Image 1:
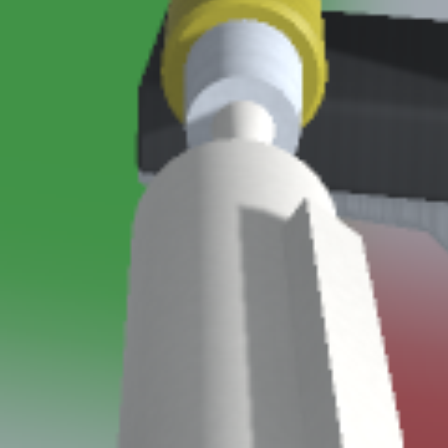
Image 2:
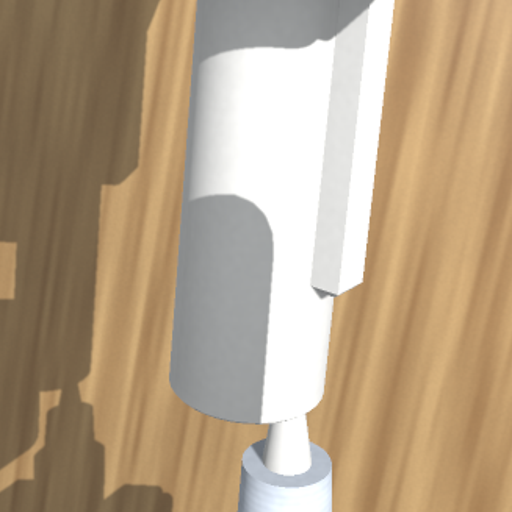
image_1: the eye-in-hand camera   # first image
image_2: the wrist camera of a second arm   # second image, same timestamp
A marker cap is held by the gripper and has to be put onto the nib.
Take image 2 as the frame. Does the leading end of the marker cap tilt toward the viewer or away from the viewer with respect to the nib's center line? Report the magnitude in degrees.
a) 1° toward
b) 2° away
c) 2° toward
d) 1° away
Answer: b

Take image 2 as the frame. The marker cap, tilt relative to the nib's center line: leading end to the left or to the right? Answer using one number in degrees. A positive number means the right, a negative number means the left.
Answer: -3

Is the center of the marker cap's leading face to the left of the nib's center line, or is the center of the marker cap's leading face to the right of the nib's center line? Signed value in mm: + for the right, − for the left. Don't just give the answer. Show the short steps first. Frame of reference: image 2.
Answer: Leading end at [246, 382], nib at [289, 401]
Gap along the axis ≈ 1.5 mm
Pushed straight on, it lands at [245, 398]
Its miss has a component of 43.5 px to the left
Scale that way ≈ 11.03 px/mm
Offset = 43.5 / 11.03 = 3.9 mm
Answer: -3.9

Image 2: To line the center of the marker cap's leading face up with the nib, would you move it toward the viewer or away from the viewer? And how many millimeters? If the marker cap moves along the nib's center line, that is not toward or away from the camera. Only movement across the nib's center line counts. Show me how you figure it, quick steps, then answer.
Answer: Image 2: leading end at [246, 382], nib at [289, 401]
Image 1: leading end at [235, 237], nib at [242, 171]
Let g be the gap along the axis, d the offset away from image 2's camera, and s the offset to the right in image 2
s ≈ -3.9 mm
In image 2 it looks 1.4 mm out along the axis: 0.89 g + 0.45 d + 0.01 s = 1.4
In image 1 it looks -0.4 mm across the axis (right is positive): -1.0 d + 0.06 s = -0.4
Solving: g = 1.5 mm, d = 0.2 mm
Answer: toward, 0.2 mm

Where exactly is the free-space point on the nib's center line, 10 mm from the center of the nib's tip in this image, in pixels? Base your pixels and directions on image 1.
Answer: [240, 253]

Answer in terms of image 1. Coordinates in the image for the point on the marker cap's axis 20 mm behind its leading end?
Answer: [245, 416]

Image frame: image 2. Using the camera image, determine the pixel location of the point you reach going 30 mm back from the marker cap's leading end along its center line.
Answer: [276, 52]

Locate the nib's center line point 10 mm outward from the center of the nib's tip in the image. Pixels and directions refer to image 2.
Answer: [293, 294]

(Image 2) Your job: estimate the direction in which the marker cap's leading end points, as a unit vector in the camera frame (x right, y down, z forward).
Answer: [-0.09, 0.99, 0.15]

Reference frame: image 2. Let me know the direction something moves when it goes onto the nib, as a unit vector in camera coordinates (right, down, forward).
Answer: [-0.03, 0.99, 0.11]

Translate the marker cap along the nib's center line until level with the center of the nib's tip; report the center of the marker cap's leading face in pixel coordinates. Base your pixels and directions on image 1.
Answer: [235, 225]

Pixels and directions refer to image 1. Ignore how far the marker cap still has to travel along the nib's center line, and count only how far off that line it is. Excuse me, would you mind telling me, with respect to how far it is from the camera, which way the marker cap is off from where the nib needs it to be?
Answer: Too far from the camera

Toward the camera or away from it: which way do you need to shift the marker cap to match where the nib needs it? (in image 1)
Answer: Toward

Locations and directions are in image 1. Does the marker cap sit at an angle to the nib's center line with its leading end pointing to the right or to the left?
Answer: left

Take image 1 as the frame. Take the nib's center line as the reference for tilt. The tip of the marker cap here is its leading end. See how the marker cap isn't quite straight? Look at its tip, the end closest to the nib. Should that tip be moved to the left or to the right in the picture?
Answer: Right

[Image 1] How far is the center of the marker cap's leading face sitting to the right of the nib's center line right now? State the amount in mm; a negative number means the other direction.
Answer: -0.4
